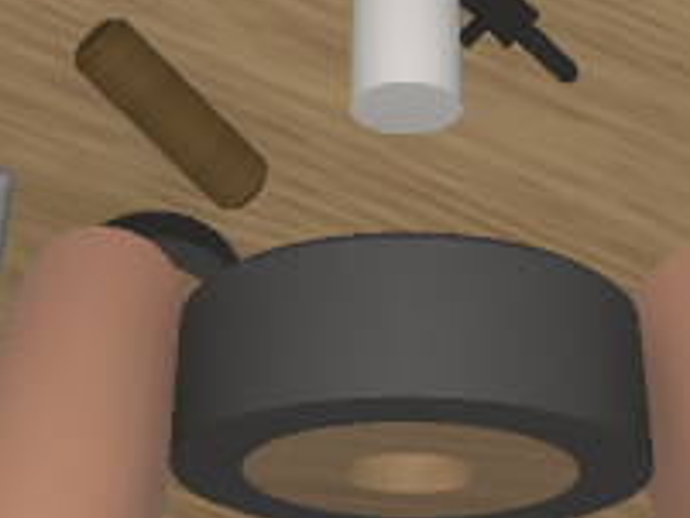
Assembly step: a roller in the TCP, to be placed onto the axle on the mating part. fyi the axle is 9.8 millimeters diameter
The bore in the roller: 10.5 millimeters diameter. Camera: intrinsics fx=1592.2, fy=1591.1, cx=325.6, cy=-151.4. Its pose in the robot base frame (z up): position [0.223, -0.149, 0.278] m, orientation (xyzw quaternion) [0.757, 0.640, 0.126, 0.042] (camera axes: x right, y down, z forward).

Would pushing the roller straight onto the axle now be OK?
Not yet. Move the roller 2 mm to the near side. Then push it straight on.

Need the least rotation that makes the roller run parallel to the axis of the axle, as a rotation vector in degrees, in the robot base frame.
[0, 0, 0]

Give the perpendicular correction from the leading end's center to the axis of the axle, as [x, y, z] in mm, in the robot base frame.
[-1.2, -0.1, 0.9]
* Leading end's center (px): x=408, y=319
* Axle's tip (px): x=406, y=108
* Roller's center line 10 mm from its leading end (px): x=409, y=446
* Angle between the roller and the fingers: 39 degrees
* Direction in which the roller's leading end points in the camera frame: [0.02, -0.80, 0.60]
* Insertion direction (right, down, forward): [0.02, -0.80, 0.60]
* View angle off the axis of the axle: 63 degrees
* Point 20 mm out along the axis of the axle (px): x=408, y=335
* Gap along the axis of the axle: 18 mm
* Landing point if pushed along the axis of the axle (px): x=406, y=116
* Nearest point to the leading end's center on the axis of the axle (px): x=407, y=312
